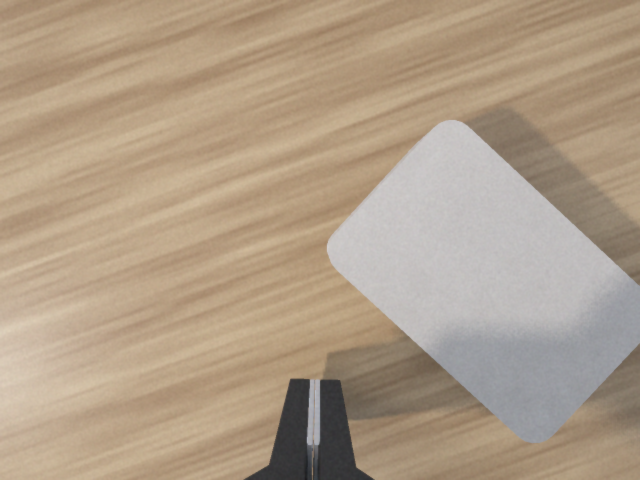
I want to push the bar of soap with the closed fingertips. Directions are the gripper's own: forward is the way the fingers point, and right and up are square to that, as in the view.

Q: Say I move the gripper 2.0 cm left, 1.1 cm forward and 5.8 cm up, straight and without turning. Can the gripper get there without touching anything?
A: Yes
